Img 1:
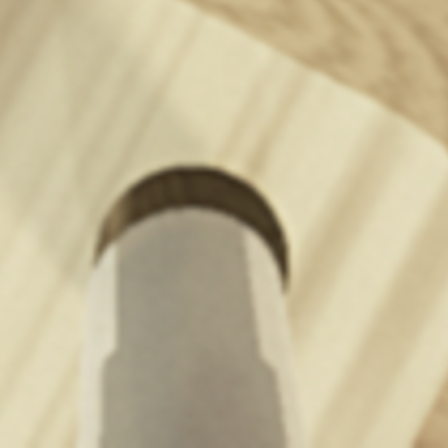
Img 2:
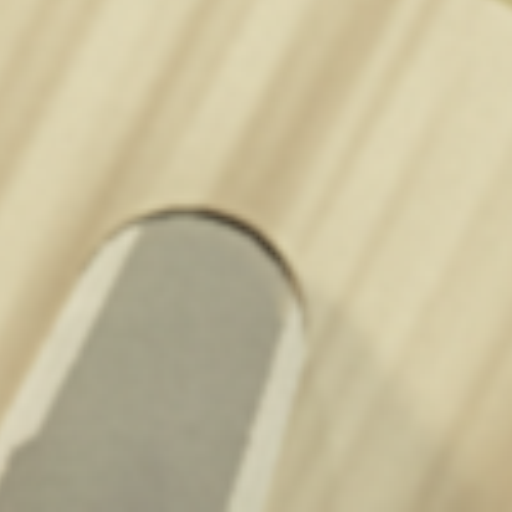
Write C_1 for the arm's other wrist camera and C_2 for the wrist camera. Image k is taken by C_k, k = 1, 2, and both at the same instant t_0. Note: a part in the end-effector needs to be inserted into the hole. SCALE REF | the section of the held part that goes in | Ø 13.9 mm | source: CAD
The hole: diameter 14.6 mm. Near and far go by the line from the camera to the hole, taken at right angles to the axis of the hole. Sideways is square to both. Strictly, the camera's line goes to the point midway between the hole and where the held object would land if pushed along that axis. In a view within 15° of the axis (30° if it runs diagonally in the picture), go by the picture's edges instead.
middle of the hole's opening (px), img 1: (191, 262)
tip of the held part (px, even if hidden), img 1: (183, 301)
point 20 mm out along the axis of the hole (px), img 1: (137, 377)
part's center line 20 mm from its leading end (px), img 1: (191, 424)
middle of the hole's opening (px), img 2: (188, 325)
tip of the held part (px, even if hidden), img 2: (189, 326)
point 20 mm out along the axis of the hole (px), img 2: (206, 467)
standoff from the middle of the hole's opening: 4 mm
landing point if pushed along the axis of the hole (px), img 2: (186, 302)
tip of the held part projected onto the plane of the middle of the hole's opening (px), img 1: (193, 281)
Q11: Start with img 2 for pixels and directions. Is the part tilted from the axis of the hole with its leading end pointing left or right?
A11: right
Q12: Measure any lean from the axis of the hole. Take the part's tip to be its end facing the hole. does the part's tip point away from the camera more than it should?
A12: yes
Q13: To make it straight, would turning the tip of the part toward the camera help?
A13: Yes
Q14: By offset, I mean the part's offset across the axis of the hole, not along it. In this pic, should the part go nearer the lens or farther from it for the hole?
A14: Farther
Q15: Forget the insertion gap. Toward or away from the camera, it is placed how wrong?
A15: Too much toward the camera
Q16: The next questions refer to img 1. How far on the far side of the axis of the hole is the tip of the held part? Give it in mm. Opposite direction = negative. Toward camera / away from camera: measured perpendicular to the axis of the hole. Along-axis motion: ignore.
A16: 1
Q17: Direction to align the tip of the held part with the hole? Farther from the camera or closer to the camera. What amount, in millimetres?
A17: closer, 1 mm
